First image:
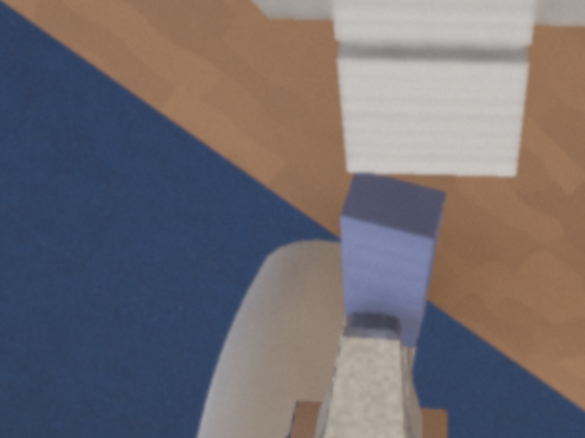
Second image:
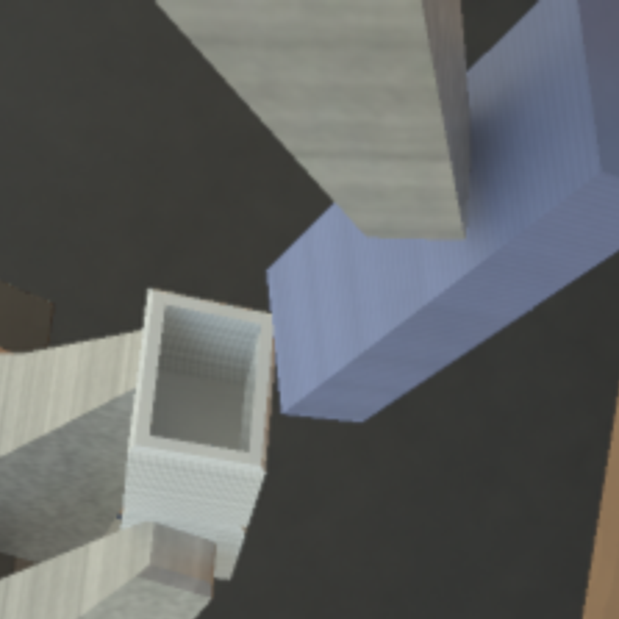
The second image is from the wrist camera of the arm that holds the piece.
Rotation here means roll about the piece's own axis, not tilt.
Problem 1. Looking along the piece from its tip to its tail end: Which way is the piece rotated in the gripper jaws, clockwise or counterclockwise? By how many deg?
clockwise, 10.9°

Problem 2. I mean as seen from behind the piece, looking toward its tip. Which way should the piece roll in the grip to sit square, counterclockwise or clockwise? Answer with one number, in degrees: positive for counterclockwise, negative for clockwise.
-10.9
